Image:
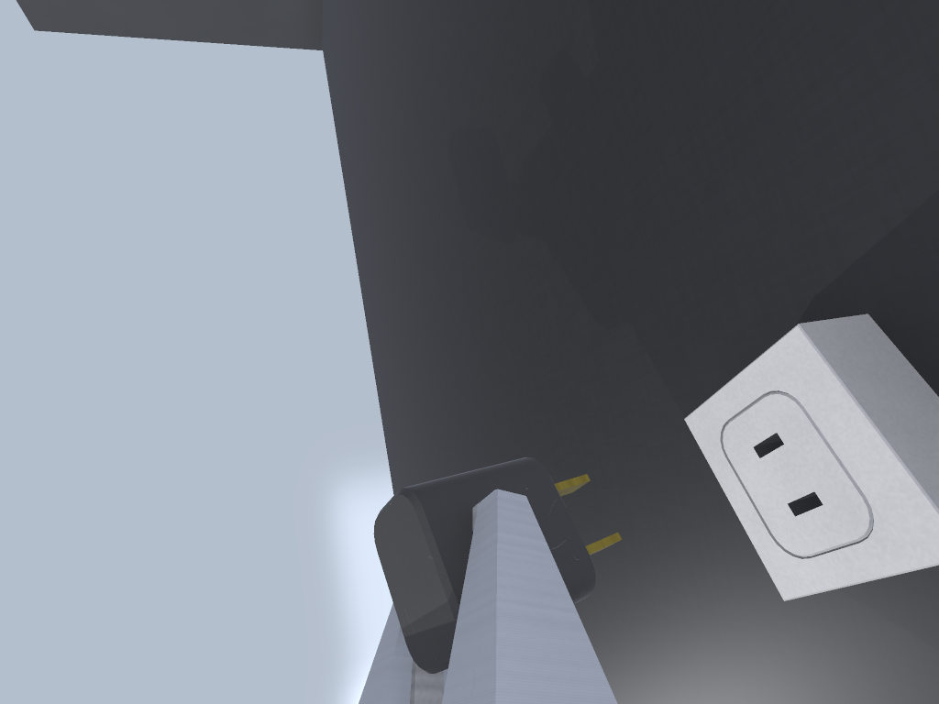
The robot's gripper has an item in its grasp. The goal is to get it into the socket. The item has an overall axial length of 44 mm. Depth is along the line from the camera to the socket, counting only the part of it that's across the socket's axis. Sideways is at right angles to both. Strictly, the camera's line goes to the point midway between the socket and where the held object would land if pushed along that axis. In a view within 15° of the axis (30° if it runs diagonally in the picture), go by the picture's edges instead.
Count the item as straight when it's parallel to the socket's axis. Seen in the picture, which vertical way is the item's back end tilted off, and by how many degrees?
Down, 4°
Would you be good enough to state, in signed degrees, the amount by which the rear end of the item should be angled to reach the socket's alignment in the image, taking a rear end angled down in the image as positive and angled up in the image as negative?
-4°
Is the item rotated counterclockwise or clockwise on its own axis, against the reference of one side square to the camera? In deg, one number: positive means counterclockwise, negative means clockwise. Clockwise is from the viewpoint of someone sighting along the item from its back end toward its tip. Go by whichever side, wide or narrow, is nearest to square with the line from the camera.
+7
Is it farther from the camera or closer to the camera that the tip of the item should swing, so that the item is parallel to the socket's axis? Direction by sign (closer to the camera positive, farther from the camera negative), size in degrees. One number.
+18
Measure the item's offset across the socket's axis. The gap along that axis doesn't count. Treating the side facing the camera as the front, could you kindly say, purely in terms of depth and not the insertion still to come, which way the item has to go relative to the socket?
Toward the front
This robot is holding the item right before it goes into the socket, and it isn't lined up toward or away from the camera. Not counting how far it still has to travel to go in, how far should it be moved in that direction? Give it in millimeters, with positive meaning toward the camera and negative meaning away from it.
+15 mm
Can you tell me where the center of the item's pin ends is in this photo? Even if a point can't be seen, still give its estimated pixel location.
(595, 511)
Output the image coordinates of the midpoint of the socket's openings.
(785, 474)
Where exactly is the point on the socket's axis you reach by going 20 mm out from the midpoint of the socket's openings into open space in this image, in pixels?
(708, 494)
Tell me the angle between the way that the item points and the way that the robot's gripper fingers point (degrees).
64 degrees
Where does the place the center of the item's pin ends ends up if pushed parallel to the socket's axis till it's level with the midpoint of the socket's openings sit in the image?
(729, 476)
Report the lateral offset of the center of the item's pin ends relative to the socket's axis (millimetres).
15 mm
